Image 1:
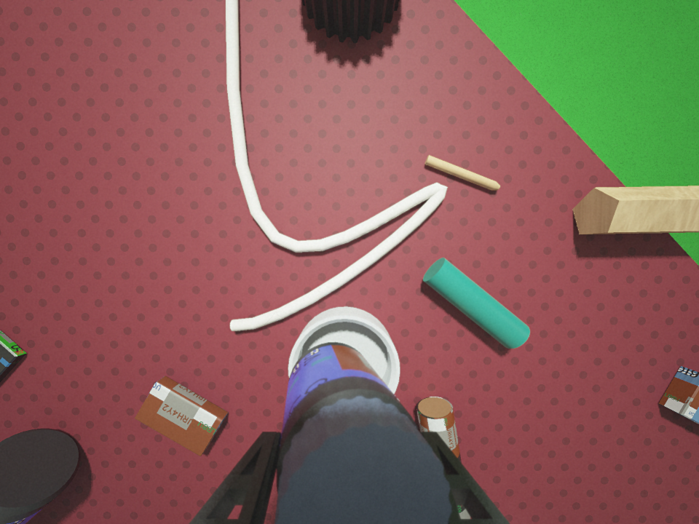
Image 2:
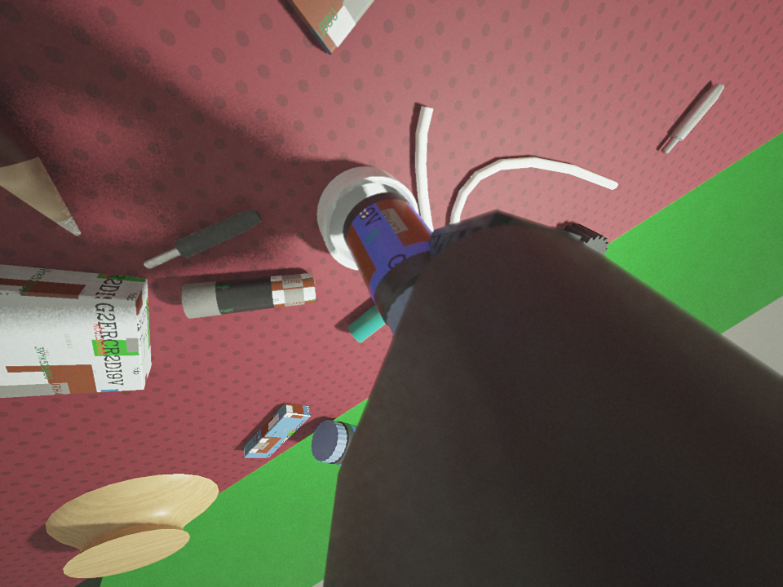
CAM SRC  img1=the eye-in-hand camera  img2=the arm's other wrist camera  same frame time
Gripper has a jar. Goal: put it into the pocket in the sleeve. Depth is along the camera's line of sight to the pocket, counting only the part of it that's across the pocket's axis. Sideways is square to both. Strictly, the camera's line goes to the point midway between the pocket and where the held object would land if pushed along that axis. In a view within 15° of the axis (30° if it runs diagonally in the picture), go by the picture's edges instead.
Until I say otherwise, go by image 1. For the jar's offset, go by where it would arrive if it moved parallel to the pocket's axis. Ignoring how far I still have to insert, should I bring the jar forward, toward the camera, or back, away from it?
I should bring it forward.
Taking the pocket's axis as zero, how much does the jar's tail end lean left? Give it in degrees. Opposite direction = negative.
-10.0
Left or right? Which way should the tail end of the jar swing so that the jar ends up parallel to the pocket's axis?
Left
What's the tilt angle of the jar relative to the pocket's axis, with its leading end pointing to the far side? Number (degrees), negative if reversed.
7.7
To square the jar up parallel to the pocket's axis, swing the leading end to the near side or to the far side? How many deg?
Near side, 7.7°
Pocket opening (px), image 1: x=344, y=370
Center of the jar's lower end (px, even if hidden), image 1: x=330, y=383
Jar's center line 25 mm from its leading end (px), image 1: x=338, y=411
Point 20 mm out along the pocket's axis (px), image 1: x=343, y=394
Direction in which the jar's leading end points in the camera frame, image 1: [-0.18, 0.07, 0.98]
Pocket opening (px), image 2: x=373, y=228
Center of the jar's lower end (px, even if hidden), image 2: x=377, y=223
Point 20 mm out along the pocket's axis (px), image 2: x=386, y=246
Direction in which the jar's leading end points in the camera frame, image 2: [-0.40, -0.73, 0.55]
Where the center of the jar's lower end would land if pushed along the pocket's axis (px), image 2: x=372, y=217
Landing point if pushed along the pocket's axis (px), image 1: x=332, y=374
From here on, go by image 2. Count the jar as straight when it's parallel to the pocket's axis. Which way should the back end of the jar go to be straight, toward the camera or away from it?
Toward the camera, by 12.0°.
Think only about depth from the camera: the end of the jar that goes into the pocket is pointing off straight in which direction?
Toward the camera
